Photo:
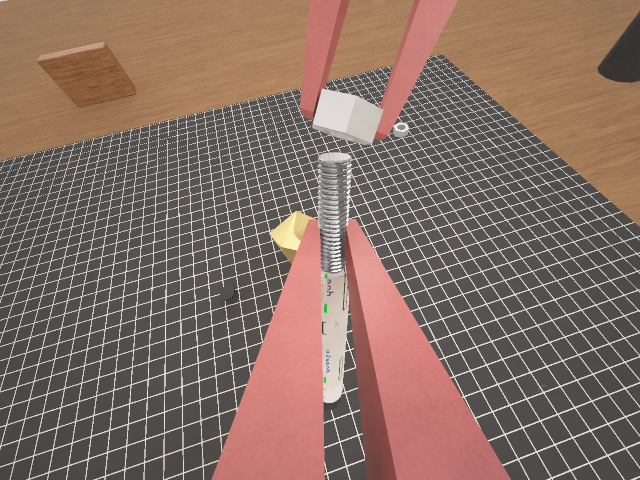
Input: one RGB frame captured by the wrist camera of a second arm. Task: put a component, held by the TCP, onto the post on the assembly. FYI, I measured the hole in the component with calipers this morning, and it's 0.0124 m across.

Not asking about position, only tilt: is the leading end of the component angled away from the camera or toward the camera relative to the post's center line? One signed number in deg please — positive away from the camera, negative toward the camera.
-15
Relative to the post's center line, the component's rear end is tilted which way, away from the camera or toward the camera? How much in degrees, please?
Away, 15 degrees
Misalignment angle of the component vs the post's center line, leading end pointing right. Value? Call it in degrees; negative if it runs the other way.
-16
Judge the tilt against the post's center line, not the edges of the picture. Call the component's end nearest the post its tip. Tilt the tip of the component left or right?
Right
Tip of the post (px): [334, 156]
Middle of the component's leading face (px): [340, 135]
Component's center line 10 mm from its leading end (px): [350, 103]
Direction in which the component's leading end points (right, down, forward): [-0.28, 0.91, 0.30]
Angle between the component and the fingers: 0 degrees
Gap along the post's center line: 0.66 cm
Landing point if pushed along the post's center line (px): [339, 156]
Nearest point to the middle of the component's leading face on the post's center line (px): [335, 135]
